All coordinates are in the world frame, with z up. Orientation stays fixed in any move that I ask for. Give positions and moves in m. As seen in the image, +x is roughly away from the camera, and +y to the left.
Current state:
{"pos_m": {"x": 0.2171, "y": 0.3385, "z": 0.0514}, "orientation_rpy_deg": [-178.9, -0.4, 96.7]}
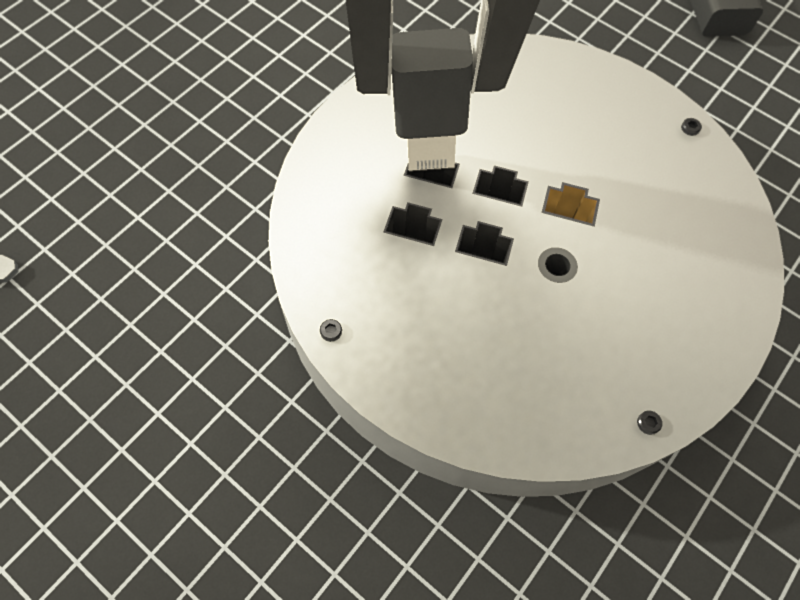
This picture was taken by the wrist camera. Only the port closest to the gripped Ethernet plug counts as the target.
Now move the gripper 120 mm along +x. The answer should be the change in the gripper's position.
{"x": 0.1200, "y": 0.0000, "z": 0.0000}

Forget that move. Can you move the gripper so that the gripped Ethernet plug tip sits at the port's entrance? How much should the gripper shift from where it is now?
{"x": -0.0007, "y": -0.0006, "z": -0.0036}

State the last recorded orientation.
[-178.9, -0.4, 96.7]
